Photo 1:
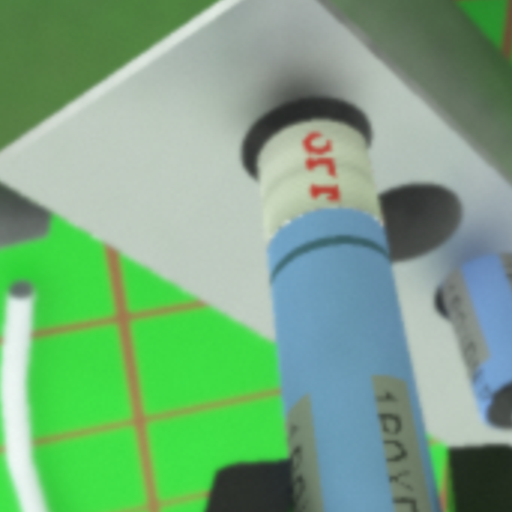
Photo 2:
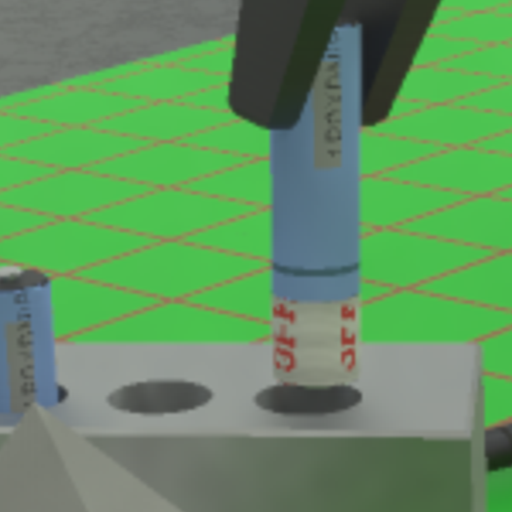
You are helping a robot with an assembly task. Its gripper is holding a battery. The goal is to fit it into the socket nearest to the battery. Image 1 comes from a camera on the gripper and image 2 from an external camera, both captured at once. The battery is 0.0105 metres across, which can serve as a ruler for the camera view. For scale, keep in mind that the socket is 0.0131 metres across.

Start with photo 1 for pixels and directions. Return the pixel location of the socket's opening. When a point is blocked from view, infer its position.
(307, 145)
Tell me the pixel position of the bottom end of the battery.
(313, 156)
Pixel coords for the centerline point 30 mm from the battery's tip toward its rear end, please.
(358, 448)
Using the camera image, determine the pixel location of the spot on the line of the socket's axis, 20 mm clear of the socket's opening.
(346, 312)
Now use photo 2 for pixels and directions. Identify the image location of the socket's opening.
(307, 397)
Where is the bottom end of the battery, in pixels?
(316, 377)
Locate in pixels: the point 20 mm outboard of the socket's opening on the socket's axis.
(301, 241)
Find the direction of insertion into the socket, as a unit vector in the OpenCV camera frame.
[0.10, 0.96, 0.26]
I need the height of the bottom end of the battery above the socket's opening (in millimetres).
3 mm
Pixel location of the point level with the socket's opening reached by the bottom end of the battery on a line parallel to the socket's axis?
(317, 400)
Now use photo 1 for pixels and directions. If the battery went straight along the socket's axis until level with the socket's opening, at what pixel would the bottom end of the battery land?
(307, 134)
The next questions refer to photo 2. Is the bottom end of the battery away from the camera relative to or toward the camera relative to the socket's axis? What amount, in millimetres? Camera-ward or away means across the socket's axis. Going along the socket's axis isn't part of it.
Toward, 1 mm
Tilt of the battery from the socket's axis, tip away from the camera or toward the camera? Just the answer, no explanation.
Toward
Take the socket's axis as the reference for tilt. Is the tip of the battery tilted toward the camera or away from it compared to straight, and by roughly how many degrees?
Toward the camera, 3°
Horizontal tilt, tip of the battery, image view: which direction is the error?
Left
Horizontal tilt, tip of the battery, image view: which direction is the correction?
Right
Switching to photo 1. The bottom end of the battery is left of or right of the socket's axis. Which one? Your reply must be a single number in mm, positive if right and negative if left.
0
